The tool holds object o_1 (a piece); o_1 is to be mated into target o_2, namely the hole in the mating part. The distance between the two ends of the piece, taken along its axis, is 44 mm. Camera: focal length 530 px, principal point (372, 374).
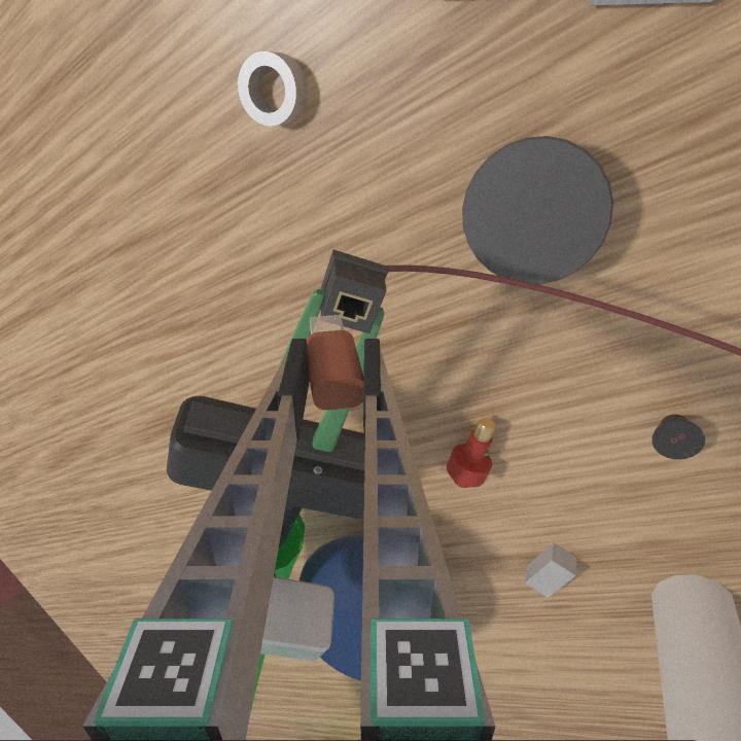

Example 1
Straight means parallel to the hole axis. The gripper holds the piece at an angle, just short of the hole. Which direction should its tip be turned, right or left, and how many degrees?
Right, 7.1 degrees

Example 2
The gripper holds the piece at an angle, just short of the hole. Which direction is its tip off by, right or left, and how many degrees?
Left, 7.1 degrees

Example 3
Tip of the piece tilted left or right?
Left

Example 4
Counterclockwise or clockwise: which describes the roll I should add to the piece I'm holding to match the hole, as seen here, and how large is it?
Clockwise, 19.2°.

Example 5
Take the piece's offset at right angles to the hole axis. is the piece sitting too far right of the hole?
no

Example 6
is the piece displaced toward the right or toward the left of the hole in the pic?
toward the left

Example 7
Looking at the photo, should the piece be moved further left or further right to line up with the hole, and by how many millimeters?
Further right, 10.9 mm

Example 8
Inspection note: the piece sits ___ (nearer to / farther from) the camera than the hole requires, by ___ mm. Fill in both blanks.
Nearer to, 2.6 mm

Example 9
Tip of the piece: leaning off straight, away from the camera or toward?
Toward

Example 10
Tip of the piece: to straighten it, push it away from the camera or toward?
Away

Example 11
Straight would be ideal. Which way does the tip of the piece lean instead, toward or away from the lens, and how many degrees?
Toward the lens, 2.0°
